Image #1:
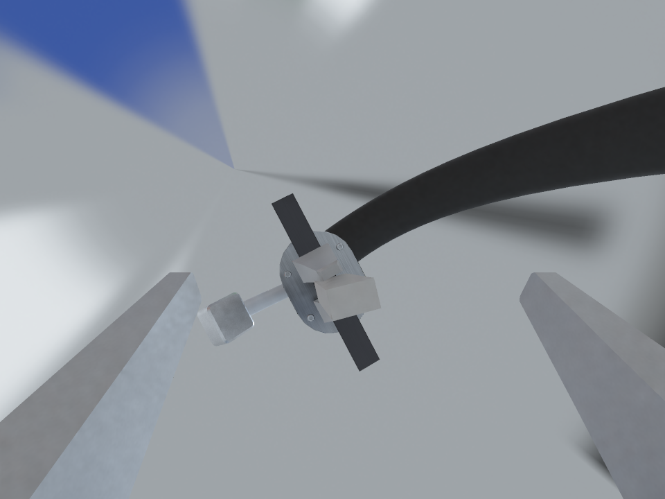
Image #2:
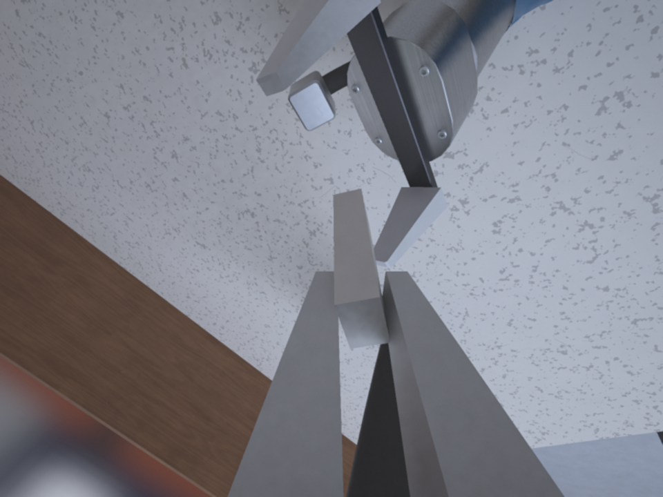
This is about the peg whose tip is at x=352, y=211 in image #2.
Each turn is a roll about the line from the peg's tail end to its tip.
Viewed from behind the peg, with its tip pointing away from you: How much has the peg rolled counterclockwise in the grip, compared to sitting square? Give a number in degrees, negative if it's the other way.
14
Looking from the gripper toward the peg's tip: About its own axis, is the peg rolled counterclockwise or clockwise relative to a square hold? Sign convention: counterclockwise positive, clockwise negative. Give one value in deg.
14
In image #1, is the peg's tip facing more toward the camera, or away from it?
toward
